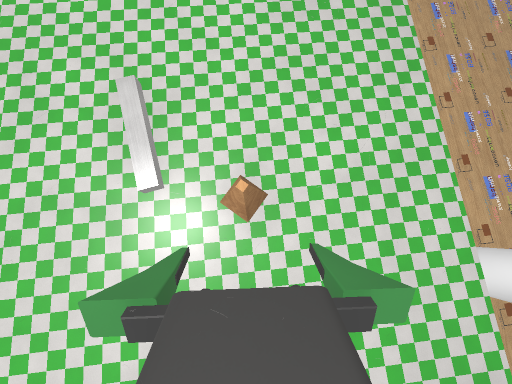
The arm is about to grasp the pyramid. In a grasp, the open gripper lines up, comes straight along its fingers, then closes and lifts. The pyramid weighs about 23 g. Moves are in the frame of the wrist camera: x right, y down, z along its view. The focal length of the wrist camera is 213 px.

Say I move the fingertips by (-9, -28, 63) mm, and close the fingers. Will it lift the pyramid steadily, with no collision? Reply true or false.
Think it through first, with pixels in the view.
Open fingertips: (200, 201) and (282, 199)
Their height above the table: 31 mm
Way in: clear.
The fingers overlap it by 13 mm from their tips.
They meet a corner or a slope.
That's too steep for friction to hold.
Answer: false

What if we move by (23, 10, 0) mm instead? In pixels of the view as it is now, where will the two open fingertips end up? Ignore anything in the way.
(226, 266) and (345, 261)

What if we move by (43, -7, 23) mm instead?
(258, 232) and (359, 229)
